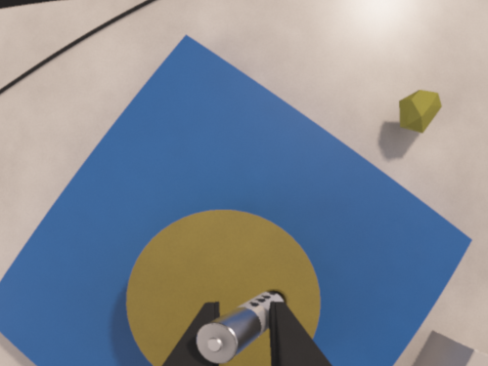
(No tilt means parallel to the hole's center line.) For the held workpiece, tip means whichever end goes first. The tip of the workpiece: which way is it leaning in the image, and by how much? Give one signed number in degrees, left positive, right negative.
-21.7°

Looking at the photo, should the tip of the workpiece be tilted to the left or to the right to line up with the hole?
To the left.

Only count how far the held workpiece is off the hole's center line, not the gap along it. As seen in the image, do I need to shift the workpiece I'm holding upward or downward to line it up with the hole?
downward

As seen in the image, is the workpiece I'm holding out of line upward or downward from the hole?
upward

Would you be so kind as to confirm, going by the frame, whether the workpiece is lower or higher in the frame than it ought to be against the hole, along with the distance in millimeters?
Higher, 6.1 mm

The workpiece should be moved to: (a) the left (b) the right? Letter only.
b

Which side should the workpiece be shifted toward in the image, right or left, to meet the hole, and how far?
Right, 4.9 mm
